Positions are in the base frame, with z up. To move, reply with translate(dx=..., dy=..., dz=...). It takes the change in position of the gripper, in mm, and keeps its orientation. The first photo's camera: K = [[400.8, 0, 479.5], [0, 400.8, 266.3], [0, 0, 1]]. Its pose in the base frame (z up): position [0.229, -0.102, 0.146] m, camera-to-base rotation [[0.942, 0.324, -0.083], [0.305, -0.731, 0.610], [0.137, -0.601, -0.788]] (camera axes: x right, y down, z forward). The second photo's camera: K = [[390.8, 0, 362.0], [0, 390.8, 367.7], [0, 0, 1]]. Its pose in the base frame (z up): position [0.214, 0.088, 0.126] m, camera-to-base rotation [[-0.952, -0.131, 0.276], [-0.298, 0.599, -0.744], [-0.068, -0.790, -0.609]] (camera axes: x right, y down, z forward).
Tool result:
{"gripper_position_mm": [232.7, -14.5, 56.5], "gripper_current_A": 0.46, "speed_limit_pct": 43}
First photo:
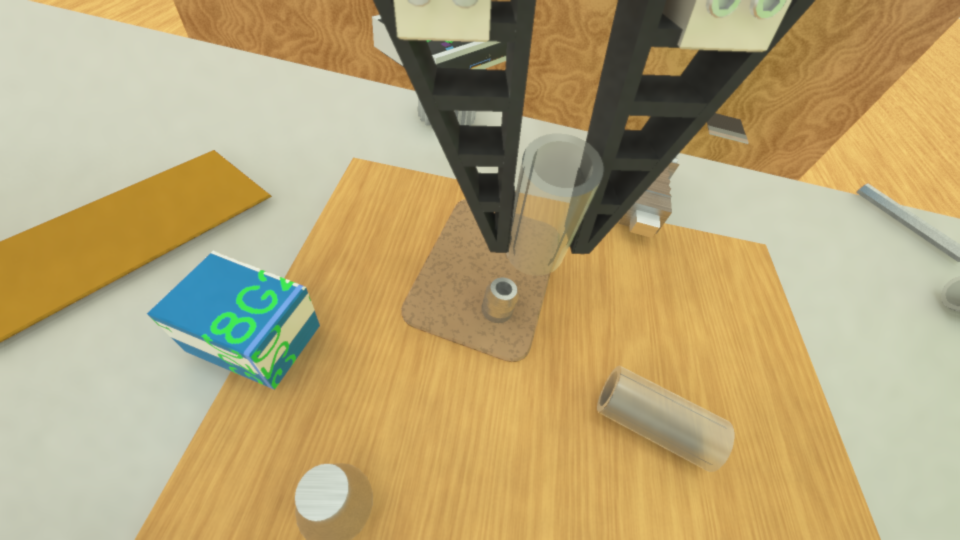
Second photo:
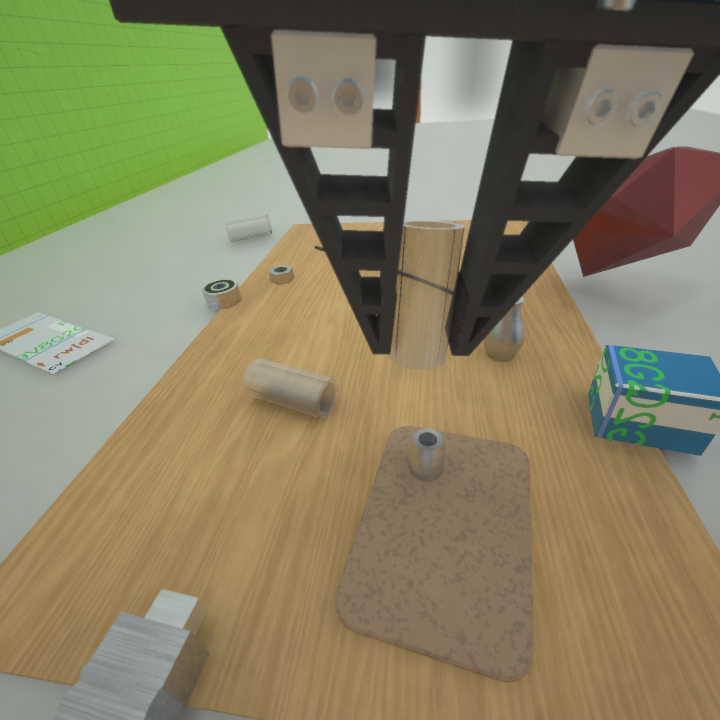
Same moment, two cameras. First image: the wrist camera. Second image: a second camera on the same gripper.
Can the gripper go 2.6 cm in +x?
translate(dx=26.0, dy=0.0, dz=0.0)
